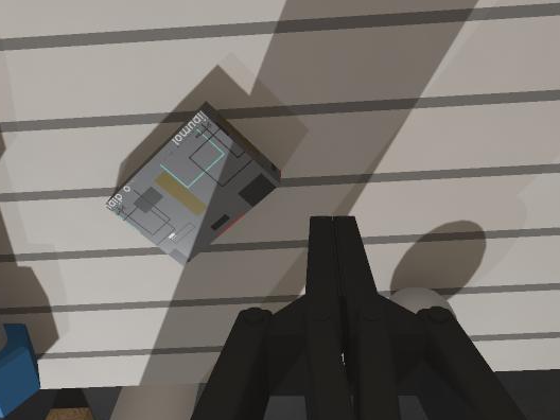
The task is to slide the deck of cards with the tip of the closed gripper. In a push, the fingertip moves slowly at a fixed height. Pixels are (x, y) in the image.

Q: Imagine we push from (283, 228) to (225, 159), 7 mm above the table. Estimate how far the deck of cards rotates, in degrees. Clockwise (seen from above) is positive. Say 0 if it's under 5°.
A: -39
